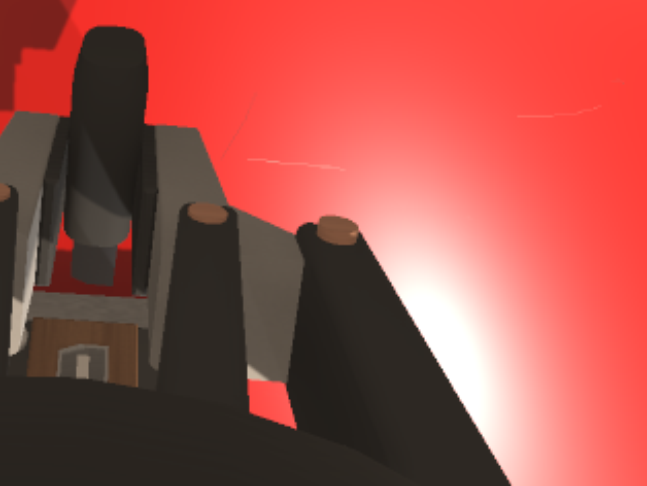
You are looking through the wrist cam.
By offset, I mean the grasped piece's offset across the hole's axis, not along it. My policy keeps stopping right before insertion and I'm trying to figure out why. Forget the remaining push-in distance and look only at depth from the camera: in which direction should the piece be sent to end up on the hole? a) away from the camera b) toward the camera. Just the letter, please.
b
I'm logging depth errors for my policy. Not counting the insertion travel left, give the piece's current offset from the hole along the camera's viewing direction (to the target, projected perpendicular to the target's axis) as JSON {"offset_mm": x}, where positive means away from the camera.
{"offset_mm": 7.3}
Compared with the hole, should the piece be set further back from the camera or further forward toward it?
Further forward
